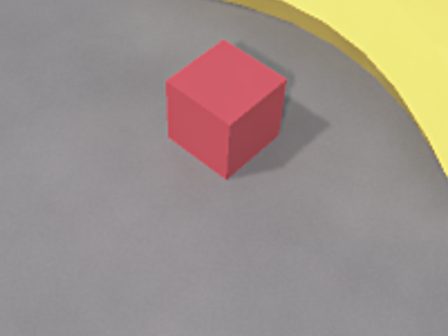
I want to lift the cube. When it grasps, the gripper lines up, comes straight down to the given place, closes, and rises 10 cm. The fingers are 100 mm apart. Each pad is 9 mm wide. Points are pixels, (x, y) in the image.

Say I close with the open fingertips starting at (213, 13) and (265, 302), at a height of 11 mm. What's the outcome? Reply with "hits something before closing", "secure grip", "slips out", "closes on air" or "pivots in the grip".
secure grip
